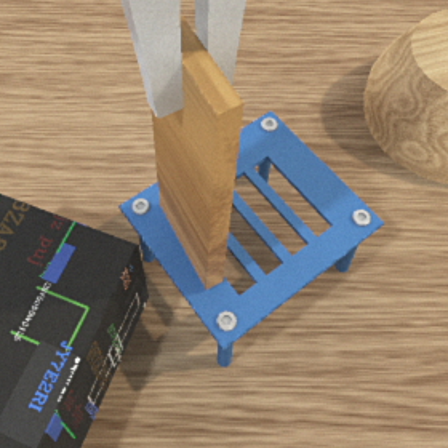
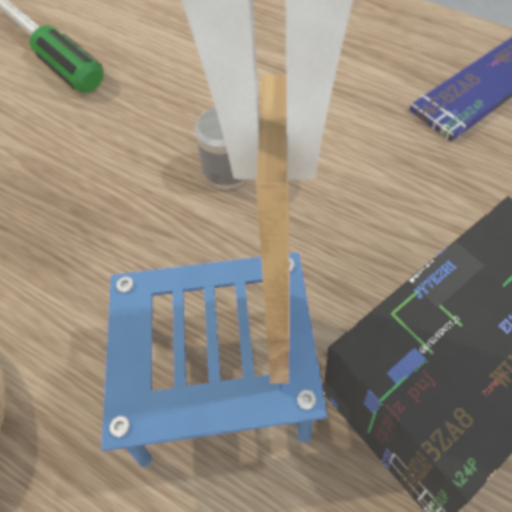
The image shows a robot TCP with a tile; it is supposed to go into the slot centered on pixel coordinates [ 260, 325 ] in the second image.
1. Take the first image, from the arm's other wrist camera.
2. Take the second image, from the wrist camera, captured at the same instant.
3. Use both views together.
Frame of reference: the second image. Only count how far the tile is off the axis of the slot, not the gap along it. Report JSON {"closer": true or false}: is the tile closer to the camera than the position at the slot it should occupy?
{"closer": true}
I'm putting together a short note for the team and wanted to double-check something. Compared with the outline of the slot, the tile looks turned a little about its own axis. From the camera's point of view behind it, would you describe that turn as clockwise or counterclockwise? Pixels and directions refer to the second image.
Clockwise
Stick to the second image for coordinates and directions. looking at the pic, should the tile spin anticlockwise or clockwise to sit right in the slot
anticlockwise
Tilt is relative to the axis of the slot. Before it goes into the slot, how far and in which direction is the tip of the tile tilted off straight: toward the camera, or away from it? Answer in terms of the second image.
3° toward the camera
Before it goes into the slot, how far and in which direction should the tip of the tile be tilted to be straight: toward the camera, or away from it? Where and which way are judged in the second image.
3° away from the camera
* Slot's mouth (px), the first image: [215, 248]
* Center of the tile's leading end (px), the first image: [189, 241]
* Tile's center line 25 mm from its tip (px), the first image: [189, 207]
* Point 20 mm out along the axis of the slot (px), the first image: [216, 219]
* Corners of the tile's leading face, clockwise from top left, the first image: [159, 205], [175, 197], [222, 281], [206, 290]
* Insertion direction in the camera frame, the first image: [0.00, 0.63, 0.78]
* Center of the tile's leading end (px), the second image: [280, 334]
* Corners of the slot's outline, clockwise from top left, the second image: [244, 281], [265, 278], [277, 373], [254, 376]
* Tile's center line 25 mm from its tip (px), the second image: [279, 296]
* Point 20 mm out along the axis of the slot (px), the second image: [257, 298]
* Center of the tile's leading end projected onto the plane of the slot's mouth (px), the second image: [280, 338]
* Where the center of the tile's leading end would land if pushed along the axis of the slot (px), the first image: [190, 245]
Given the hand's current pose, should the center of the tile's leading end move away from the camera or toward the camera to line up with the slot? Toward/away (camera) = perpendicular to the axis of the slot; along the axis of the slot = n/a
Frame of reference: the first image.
Toward
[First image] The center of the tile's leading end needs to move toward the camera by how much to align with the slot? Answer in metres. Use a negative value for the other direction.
0.001
